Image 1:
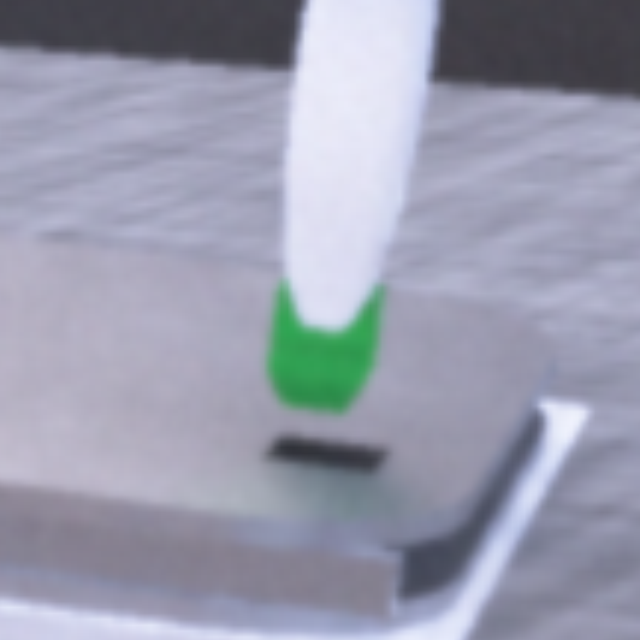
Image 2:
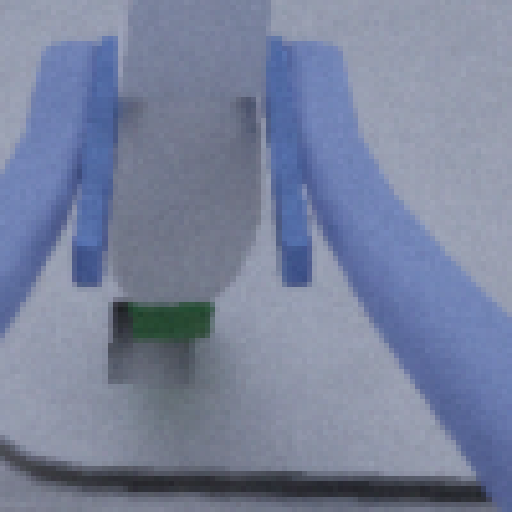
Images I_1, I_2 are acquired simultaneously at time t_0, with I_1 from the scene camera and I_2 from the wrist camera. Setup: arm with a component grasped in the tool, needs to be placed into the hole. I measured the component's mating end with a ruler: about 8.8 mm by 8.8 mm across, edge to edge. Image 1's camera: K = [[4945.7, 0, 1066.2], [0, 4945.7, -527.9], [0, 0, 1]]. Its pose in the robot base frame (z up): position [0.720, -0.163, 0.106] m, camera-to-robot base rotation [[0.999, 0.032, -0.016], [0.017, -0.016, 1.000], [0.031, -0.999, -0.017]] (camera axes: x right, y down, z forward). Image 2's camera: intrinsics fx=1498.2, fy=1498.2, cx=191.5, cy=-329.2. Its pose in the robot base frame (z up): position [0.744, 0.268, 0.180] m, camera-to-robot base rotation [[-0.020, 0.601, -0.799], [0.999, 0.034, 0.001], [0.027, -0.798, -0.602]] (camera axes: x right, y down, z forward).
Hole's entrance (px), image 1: (327, 453)
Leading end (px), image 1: (315, 404)
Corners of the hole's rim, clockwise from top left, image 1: (281, 433), (392, 449), (374, 473), (261, 458)
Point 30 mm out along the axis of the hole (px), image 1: (373, 113)
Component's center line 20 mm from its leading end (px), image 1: (348, 177)
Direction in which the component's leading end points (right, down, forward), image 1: [-0.14, 0.99, -0.01]
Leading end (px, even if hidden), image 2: (168, 313)
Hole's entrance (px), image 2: (150, 342)
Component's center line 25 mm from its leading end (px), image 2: (178, 210)
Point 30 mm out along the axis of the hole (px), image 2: (152, 219)
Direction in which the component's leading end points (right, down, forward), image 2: [-0.05, 0.73, 0.69]
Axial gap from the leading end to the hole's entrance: 3.7 mm
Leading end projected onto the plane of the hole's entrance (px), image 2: (168, 327)
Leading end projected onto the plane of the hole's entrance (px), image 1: (310, 445)

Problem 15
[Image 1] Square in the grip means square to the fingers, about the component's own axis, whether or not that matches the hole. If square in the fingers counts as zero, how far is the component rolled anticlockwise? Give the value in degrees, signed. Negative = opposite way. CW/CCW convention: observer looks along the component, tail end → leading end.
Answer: 3

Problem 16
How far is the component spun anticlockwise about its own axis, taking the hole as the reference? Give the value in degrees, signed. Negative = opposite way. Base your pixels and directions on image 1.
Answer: 4

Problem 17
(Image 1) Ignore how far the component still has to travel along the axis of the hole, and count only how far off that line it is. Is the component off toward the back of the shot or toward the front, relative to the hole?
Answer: Toward the back

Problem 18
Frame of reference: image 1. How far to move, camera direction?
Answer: 2.2 mm toward the camera.

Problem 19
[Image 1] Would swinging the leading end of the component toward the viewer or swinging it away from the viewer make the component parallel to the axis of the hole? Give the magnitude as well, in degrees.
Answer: Away, 1°

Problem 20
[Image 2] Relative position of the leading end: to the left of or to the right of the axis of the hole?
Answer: Right

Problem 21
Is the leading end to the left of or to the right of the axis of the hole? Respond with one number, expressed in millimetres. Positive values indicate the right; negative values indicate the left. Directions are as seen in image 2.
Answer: 2.0
